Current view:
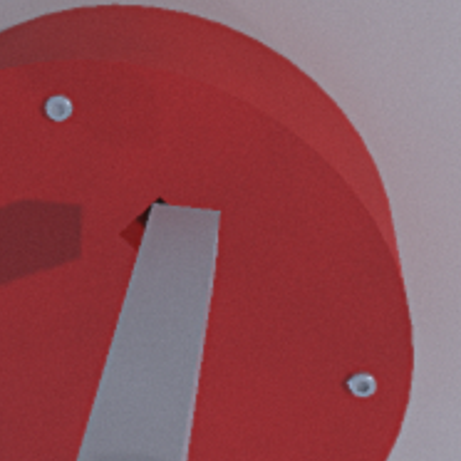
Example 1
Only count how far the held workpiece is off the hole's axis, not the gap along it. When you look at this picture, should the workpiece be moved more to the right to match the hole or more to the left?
left
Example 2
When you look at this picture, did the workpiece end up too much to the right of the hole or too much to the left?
right
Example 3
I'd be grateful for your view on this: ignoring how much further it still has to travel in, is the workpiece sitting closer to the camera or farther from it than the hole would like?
closer
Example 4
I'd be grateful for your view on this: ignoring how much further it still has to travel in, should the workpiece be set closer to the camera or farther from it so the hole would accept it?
farther
